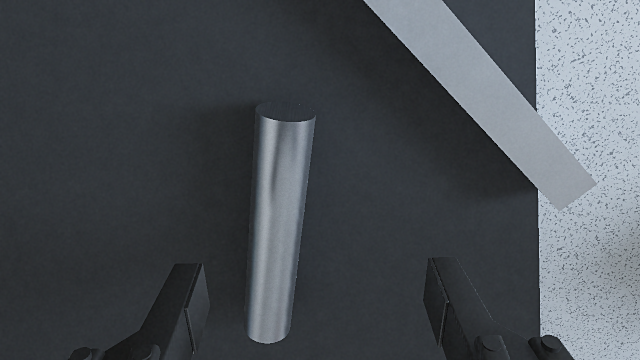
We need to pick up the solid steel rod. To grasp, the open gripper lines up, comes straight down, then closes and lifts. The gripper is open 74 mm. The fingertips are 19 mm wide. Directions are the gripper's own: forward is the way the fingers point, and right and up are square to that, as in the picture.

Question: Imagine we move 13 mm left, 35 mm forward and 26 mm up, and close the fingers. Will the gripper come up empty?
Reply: Yes.

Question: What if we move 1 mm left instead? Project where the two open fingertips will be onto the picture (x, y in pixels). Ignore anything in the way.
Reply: (203, 285) and (421, 279)
